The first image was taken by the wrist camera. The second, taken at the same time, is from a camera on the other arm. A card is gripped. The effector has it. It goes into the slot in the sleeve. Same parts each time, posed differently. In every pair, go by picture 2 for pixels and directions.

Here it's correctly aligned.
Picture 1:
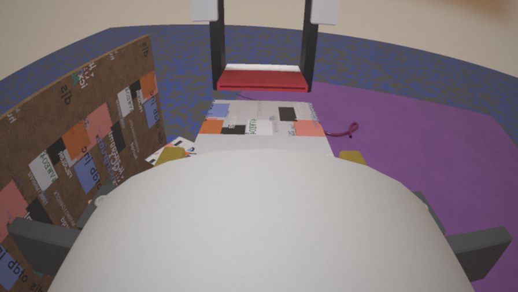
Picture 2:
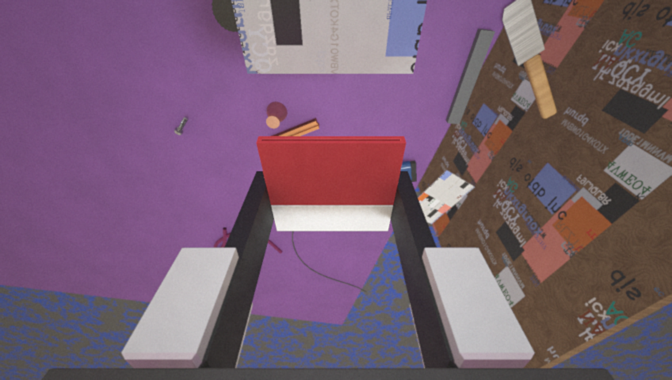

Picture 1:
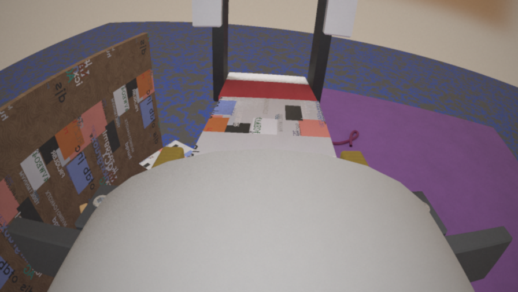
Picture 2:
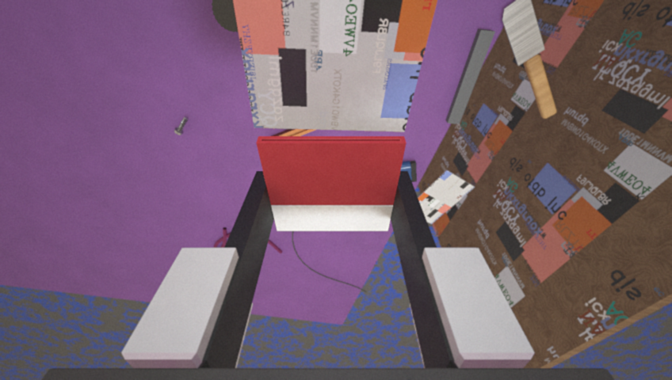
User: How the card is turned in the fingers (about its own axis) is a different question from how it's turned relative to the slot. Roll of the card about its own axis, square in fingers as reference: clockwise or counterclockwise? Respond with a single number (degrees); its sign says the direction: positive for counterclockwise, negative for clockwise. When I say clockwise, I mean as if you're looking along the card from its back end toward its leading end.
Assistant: 0
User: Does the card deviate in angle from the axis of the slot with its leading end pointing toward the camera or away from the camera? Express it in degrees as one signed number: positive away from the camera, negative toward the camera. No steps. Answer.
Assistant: -1
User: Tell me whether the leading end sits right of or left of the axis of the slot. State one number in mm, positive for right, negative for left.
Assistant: 0
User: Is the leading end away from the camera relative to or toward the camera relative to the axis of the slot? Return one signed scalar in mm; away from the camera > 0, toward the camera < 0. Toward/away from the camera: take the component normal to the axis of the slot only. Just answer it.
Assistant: -5
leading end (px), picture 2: [330, 129]
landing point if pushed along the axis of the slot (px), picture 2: [330, 147]

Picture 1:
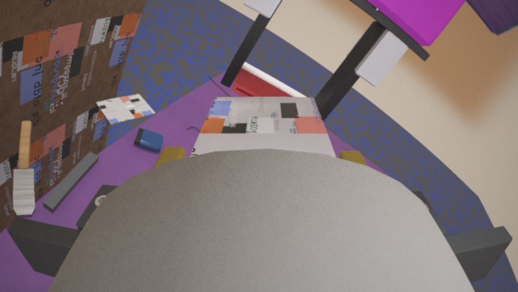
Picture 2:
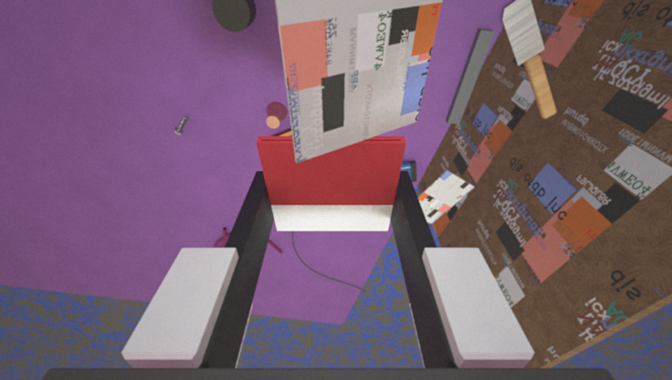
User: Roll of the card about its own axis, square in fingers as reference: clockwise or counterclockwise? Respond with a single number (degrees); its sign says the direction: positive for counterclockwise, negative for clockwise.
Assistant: 2
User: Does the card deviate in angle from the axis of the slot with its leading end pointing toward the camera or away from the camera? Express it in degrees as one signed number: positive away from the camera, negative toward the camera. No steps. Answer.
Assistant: -1
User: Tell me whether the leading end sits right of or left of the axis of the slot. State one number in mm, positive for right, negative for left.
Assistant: 12
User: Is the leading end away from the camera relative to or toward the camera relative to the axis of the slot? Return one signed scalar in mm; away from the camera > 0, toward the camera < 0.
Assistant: -3
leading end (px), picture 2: [361, 140]
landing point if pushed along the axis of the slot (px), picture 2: [361, 145]

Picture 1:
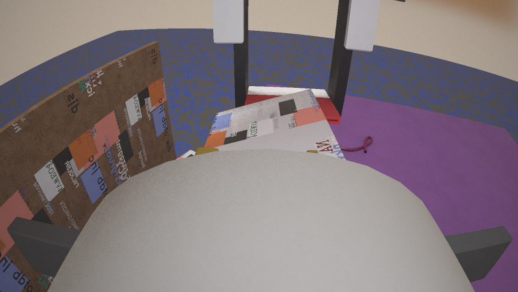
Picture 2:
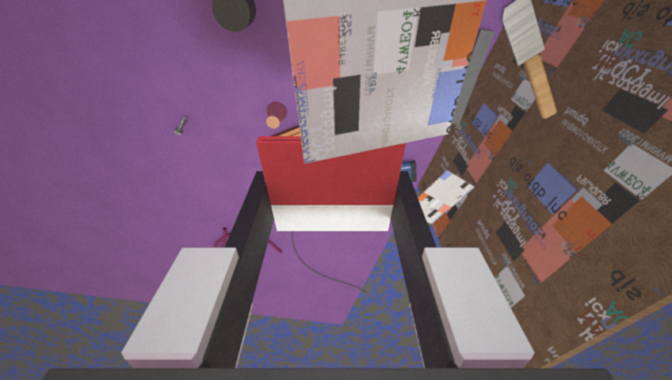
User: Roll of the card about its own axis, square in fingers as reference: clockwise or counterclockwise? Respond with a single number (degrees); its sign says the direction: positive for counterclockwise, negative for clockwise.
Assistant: 17
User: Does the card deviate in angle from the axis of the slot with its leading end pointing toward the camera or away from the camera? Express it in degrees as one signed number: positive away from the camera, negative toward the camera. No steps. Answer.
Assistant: -1
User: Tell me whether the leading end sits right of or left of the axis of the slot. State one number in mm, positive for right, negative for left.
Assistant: 18
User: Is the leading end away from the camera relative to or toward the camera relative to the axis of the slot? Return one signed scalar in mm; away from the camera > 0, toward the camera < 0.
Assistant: -10
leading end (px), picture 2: [379, 147]
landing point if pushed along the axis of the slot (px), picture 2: [378, 158]

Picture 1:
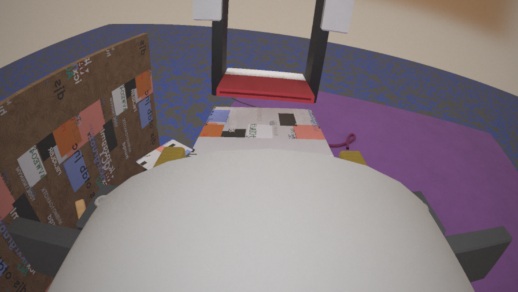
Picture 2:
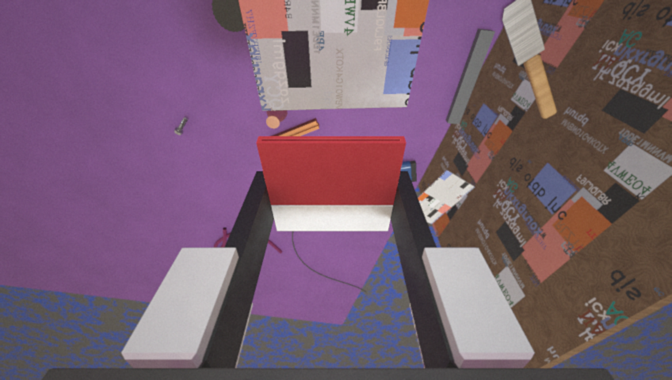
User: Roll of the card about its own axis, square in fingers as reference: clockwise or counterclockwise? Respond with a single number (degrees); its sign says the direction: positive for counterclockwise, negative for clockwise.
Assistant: 0
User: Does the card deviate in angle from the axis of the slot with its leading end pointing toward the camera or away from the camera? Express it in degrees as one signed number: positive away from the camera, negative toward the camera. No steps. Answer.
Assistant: 3
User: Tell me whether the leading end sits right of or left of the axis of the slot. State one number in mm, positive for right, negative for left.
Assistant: 2
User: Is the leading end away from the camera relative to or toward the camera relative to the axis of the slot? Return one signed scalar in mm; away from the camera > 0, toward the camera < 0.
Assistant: 4
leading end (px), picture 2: [335, 108]
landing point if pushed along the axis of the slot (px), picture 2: [335, 134]
